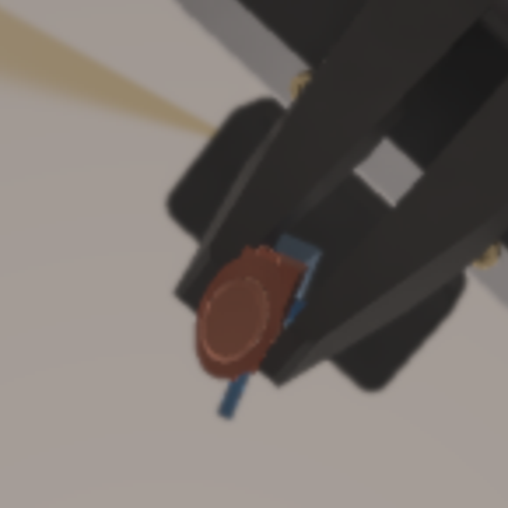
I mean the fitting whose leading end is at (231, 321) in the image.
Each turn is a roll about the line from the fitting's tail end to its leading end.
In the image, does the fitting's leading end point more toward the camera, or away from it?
toward
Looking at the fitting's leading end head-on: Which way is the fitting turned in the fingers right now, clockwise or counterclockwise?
counterclockwise
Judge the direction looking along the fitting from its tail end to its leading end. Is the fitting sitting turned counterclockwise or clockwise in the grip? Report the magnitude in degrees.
17.7 degrees clockwise
